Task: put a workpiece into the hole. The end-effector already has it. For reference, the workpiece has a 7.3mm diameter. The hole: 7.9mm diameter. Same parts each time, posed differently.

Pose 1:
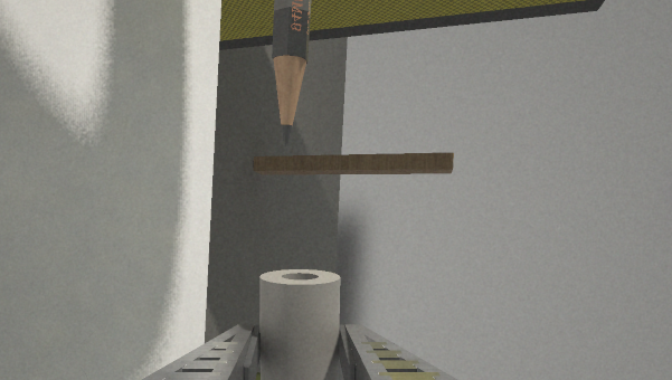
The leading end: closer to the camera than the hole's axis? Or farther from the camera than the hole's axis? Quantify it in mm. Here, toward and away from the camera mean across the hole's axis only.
closer, 3 mm

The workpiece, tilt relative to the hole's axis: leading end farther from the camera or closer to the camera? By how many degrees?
farther, 1.9°

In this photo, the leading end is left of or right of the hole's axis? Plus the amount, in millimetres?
left, 3 mm
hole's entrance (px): (300, 276)
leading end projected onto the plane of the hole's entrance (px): (285, 279)

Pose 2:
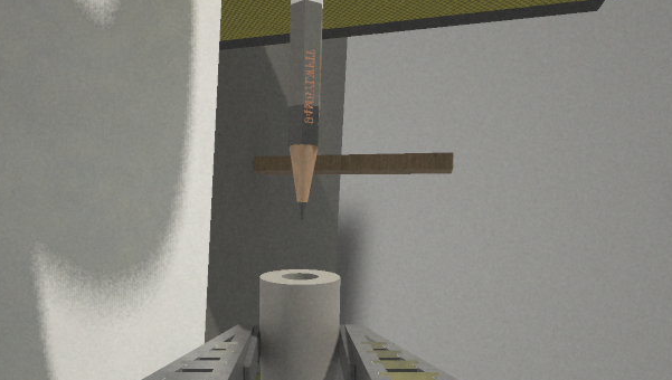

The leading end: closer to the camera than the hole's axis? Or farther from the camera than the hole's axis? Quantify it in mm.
farther, 4 mm

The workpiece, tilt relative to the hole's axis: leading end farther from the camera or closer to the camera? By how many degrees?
closer, 2.4°

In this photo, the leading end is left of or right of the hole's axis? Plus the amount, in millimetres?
0 mm
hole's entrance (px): (300, 276)
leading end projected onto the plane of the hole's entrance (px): (301, 272)

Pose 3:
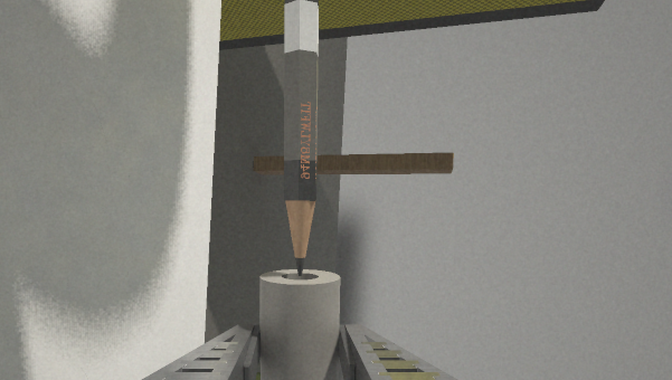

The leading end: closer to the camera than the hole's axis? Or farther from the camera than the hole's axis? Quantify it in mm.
0 mm

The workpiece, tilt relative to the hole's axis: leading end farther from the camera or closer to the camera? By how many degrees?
0.0°

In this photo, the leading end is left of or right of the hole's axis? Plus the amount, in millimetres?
0 mm
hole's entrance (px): (300, 276)
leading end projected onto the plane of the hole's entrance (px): (300, 276)

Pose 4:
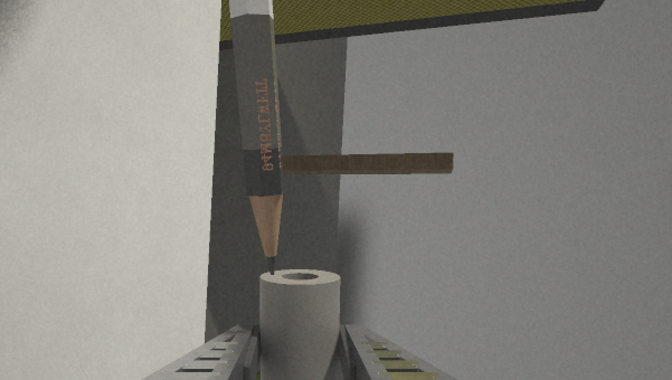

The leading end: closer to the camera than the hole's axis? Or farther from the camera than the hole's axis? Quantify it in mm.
closer, 7 mm

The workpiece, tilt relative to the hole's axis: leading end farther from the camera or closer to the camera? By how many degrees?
farther, 9.0°

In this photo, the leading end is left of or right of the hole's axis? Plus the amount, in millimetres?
left, 6 mm
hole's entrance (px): (300, 276)
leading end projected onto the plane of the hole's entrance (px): (272, 283)

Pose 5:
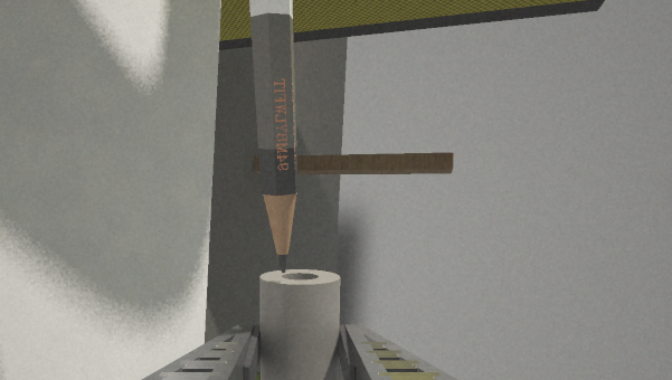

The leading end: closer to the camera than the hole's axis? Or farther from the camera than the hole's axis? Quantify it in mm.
closer, 6 mm

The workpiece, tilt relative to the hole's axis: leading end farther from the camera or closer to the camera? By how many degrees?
farther, 10.6°

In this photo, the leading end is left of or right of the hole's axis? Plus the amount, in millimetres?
left, 3 mm
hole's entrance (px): (300, 276)
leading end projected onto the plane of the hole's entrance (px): (283, 282)
